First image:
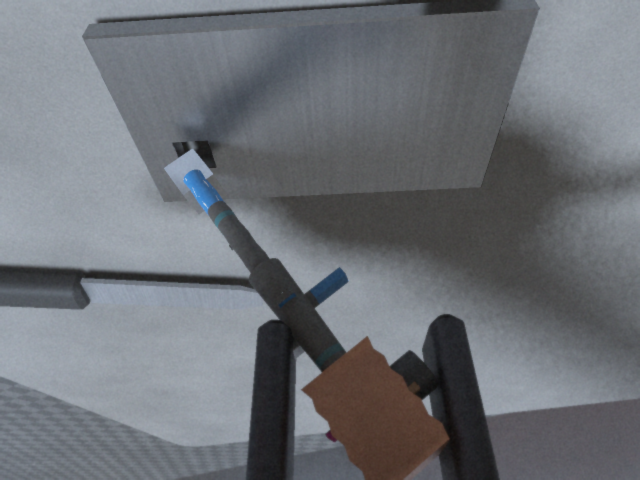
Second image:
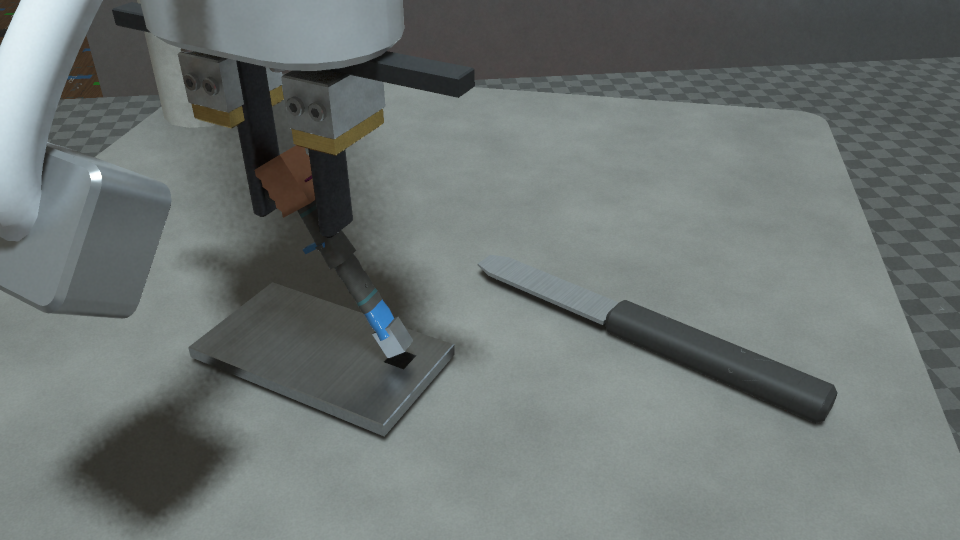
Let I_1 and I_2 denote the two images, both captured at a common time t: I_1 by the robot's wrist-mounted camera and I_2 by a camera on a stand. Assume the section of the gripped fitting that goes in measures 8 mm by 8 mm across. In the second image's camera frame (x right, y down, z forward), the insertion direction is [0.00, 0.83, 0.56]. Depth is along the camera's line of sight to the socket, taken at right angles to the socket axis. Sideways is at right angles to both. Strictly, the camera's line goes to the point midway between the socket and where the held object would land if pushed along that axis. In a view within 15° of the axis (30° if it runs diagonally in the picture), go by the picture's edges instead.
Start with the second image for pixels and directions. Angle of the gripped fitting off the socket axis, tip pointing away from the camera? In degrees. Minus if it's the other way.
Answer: -22
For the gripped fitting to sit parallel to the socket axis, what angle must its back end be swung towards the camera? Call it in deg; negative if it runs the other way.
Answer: 22
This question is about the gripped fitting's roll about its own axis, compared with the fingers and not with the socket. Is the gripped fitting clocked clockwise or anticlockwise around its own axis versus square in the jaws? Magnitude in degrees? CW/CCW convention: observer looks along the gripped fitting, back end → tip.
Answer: 12° anticlockwise
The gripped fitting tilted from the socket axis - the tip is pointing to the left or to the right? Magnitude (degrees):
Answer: 27° right
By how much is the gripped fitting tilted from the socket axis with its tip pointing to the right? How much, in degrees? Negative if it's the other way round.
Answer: 27
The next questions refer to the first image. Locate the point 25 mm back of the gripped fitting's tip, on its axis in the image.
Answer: (236, 235)
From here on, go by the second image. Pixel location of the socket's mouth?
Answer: (400, 358)
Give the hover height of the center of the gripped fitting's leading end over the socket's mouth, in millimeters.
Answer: 5.2
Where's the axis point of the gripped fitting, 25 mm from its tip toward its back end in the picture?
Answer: (364, 292)
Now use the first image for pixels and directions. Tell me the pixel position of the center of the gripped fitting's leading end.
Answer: (185, 168)
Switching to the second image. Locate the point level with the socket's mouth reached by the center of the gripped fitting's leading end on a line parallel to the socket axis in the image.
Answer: (401, 360)
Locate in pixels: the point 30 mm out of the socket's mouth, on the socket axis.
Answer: (395, 291)
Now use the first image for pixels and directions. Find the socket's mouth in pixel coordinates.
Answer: (194, 155)
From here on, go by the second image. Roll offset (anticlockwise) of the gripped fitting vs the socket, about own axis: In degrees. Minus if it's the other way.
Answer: 11
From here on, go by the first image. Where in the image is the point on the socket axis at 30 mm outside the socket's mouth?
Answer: (172, 255)
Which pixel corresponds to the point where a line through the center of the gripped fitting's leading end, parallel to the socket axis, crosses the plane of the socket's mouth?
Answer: (189, 153)
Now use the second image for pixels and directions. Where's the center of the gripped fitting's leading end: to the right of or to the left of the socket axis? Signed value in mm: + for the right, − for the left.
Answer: 0.5
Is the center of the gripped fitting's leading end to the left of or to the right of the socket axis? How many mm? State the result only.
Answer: 0.5 mm right
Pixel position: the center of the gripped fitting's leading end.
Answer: (400, 349)
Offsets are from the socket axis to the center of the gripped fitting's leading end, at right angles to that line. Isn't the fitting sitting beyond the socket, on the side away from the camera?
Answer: No
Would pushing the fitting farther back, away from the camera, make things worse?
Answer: No
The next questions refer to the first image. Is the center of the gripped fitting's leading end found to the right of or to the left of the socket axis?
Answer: Left
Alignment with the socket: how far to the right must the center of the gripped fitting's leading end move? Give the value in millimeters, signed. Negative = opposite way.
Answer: 1.4
